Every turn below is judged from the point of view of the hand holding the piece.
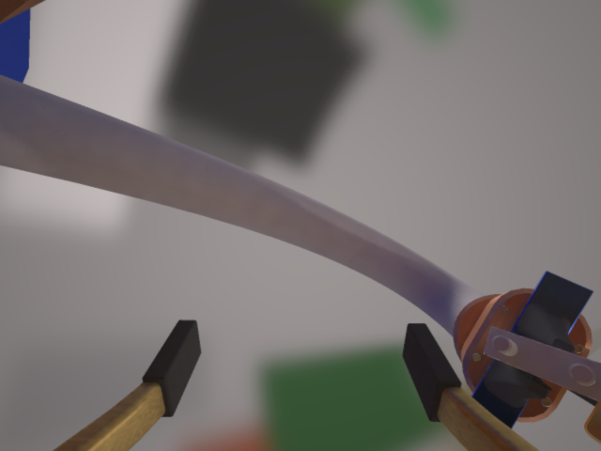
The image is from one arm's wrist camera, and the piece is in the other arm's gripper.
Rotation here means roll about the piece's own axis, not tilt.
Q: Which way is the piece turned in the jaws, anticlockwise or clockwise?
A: clockwise
